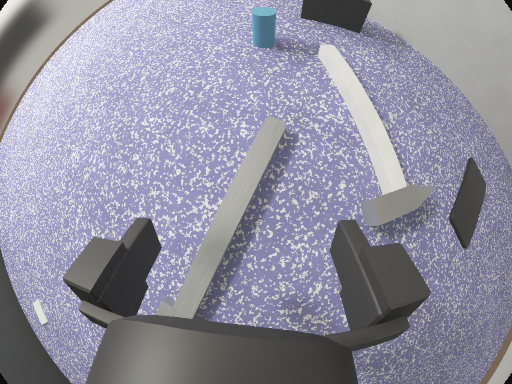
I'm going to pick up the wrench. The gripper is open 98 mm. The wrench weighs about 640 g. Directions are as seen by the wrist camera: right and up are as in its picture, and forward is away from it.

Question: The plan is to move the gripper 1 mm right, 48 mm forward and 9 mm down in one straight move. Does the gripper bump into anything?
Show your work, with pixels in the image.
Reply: Path of the gripper's tip: [241, 237] to [247, 234]
Height above the table: 78 mm to 29 mm
Nothing is in the way.
Answer: No.

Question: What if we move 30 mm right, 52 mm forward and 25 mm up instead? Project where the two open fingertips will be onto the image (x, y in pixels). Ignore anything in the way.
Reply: [222, 190] and [342, 190]

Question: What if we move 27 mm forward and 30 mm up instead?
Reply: [175, 182] and [319, 182]

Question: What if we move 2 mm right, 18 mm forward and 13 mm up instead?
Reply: [171, 208] and [325, 209]

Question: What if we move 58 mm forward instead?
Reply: [189, 219] and [306, 220]

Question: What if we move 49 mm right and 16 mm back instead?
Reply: [239, 245] and [417, 234]

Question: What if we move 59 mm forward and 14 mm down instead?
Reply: [190, 236] and [305, 237]

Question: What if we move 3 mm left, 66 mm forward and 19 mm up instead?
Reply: [188, 196] and [300, 196]

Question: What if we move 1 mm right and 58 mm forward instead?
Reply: [190, 219] and [307, 220]
